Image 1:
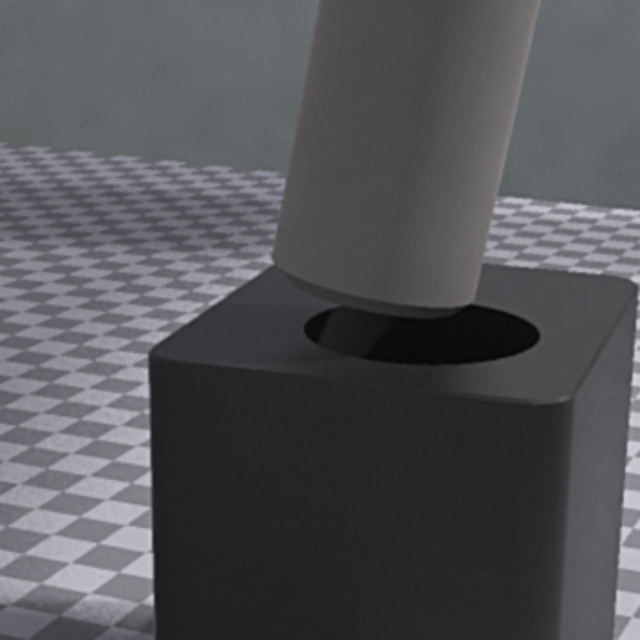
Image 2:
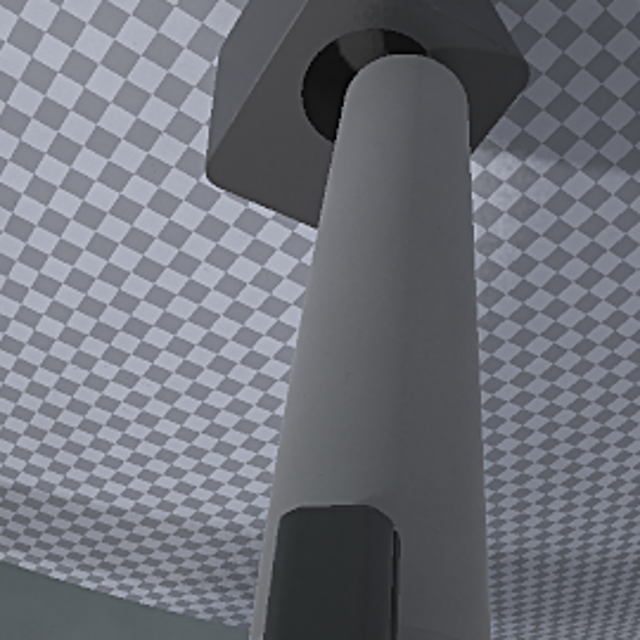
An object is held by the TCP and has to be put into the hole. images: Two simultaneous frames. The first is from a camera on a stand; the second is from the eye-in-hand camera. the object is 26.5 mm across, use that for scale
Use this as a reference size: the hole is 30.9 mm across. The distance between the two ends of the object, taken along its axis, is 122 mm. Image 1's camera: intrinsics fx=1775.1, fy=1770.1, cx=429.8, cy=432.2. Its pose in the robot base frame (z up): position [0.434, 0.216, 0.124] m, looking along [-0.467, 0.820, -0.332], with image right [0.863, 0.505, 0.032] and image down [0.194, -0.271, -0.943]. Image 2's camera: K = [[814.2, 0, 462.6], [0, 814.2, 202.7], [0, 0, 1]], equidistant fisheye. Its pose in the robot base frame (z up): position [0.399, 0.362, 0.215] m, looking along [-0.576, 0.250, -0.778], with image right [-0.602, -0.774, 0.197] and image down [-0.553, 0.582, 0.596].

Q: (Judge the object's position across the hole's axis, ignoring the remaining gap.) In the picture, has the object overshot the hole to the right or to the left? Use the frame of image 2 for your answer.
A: It has overshot to the right.
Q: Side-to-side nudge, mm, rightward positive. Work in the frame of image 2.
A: -6.7 mm
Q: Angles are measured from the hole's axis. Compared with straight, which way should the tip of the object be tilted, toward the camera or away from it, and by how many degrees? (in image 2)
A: Toward the camera, 3°
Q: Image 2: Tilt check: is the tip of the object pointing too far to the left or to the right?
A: right
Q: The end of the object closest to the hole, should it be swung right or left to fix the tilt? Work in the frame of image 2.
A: It should be swung left.
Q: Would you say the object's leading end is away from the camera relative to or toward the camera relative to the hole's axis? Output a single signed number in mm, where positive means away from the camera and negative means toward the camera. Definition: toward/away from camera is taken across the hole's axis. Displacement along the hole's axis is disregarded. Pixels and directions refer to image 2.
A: 2.1
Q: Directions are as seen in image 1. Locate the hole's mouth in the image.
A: (422, 330)
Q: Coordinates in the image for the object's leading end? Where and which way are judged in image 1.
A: (370, 292)
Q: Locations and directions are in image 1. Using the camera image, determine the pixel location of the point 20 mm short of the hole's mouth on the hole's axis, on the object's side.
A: (426, 178)
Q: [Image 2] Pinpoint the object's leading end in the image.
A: (406, 104)
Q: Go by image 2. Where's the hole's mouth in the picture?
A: (371, 92)
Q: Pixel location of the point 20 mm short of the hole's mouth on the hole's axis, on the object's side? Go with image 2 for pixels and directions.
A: (382, 140)
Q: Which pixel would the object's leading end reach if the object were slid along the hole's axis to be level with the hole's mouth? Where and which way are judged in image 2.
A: (403, 92)
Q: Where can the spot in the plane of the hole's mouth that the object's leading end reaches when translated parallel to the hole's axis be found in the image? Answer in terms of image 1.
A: (369, 332)
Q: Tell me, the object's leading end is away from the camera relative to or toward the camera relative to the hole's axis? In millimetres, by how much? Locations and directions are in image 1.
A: Toward, 1.6 mm
